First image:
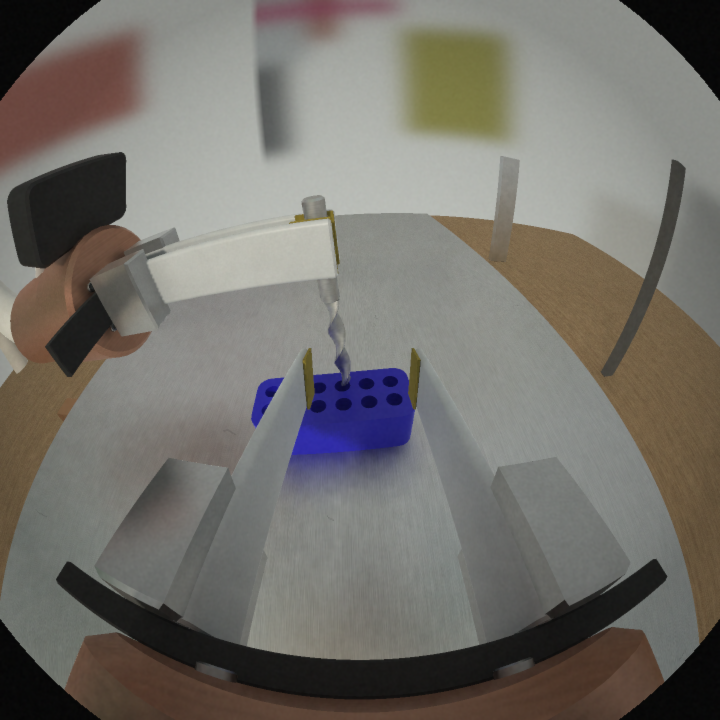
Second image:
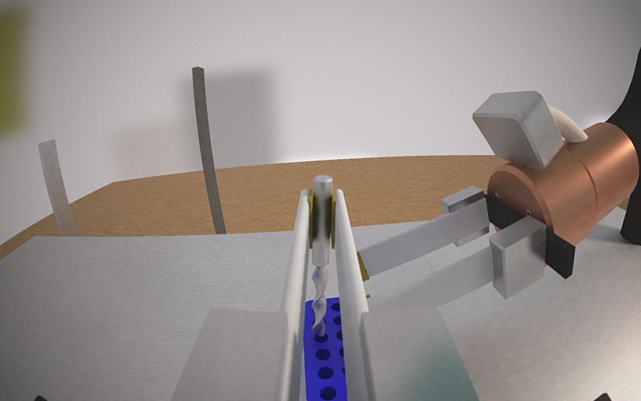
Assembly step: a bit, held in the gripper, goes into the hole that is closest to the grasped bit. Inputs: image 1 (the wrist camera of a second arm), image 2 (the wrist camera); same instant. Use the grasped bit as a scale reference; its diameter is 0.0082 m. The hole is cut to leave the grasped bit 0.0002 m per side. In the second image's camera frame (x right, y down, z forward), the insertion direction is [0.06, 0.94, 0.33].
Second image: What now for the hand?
Tilt the bit's tail end 5 deg to the left and 3 deg further from the camera, pivoting on its bottom. Move the bit 1.5 mm to the right and 2.3 mm nearer to the camera. Then guide it straight in.
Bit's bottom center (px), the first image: [346, 380]
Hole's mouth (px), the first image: [342, 385]
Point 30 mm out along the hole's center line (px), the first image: [337, 342]
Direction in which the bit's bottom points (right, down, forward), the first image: [0.09, 0.70, 0.71]
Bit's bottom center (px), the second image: [318, 332]
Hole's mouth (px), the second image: [321, 337]
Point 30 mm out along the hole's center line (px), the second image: [317, 301]
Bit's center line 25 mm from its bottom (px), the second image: [319, 304]
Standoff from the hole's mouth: 2.2 mm
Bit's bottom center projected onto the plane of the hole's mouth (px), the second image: [318, 335]
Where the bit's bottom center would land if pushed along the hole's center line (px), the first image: [346, 383]
